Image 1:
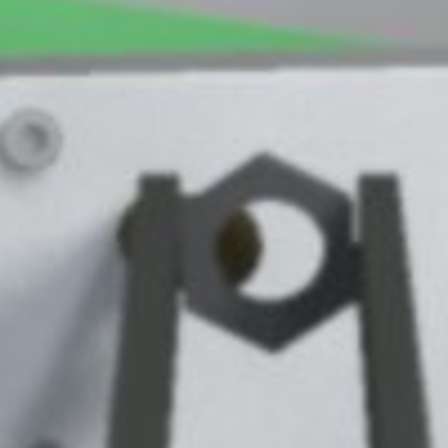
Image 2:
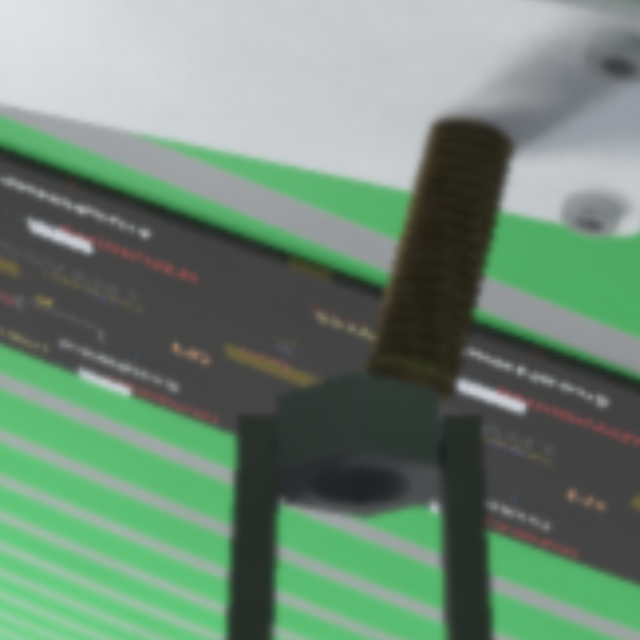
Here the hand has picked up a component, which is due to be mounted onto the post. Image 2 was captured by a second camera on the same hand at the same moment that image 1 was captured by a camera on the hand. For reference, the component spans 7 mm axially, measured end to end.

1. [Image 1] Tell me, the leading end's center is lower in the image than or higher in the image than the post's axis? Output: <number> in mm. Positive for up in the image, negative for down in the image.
+0.3

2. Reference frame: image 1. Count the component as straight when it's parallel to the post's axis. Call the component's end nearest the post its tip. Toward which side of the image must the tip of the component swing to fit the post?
Left

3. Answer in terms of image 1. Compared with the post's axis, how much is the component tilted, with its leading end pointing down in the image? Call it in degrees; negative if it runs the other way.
-5

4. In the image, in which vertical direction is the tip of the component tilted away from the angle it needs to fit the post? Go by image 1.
Up

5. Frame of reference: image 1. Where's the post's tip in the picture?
[216, 247]

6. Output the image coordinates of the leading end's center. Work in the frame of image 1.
[268, 245]

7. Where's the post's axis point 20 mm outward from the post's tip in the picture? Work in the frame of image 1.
[280, 260]

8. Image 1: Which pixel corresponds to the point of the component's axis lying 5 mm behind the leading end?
[268, 254]

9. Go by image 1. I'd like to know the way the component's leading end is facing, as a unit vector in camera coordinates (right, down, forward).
[0.00, -0.13, 0.99]

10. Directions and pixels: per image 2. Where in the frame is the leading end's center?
[359, 408]

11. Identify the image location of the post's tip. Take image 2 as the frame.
[409, 383]

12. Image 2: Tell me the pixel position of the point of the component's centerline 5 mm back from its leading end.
[359, 465]

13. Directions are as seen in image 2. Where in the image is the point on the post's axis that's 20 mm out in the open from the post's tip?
[348, 617]

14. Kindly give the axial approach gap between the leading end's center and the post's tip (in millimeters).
3.0 mm

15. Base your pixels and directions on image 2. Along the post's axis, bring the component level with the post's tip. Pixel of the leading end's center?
[368, 374]

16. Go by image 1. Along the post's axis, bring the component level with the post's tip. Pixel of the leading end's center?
[259, 243]

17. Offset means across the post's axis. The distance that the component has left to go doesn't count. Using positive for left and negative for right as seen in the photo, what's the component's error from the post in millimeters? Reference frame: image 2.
+3.4 mm

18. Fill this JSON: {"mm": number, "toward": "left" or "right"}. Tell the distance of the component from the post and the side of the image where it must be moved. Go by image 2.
{"mm": 3.4, "toward": "right"}
